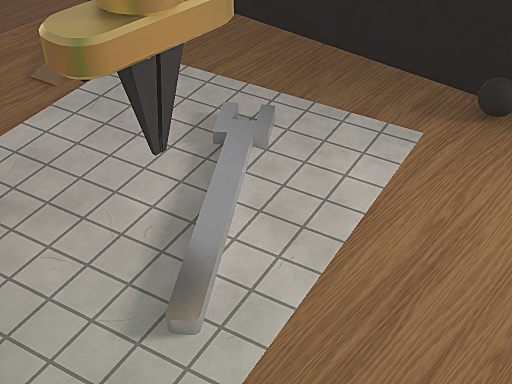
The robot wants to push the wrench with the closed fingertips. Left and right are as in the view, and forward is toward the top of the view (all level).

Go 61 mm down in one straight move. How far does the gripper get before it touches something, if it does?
About 57 mm
